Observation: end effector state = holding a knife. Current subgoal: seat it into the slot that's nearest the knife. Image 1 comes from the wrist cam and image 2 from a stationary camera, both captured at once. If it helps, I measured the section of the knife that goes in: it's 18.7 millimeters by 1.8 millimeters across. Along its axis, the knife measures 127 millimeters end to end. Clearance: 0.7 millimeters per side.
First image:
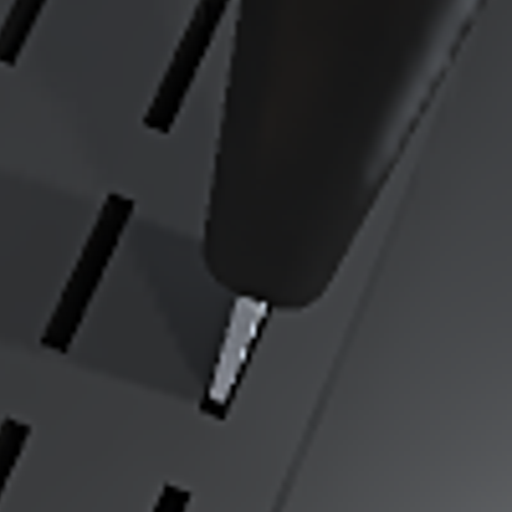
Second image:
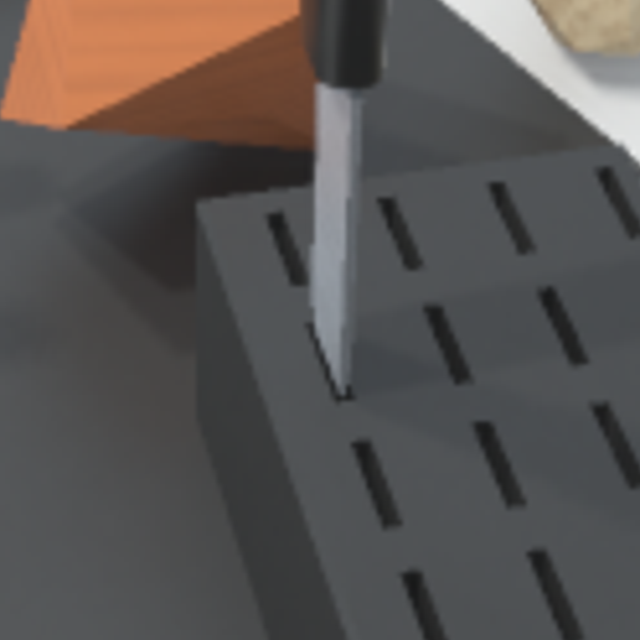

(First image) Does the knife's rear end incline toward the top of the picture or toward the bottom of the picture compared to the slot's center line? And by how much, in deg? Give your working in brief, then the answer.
Tip at [244, 336]
50 mm back along its center line: [282, 231]
If it were straight, that would be at [283, 231]
The difference has a component of 0.1 px toward the bottom of the picture
At about 11.14 px/mm, that's 0.1 / 11.14 = 0.0 mm
Its rear end leans asin(0.0 / 50) = 0° that way
Answer: 0°

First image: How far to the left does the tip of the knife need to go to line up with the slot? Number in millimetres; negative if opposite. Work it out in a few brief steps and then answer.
Tip at [244, 336], slot at [244, 338]
Gap along the axis ≈ 0.2 mm
Pushed straight in, it lands at [244, 337]
Its miss has a component of 0.7 px to the right
Scale that way ≈ 8.37 px/mm
Offset = 0.7 / 8.37 = 0.1 mm
Answer: 0.1
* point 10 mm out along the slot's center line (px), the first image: [249, 322]
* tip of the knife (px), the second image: [330, 360]
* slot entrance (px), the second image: [329, 360]
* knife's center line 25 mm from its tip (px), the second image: [334, 240]
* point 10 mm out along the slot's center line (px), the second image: [331, 313]
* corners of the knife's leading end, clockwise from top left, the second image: [315, 328], [320, 327], [345, 394], [340, 394]
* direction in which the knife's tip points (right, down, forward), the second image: [-0.05, 0.79, 0.61]
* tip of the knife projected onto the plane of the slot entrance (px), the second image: [330, 361]
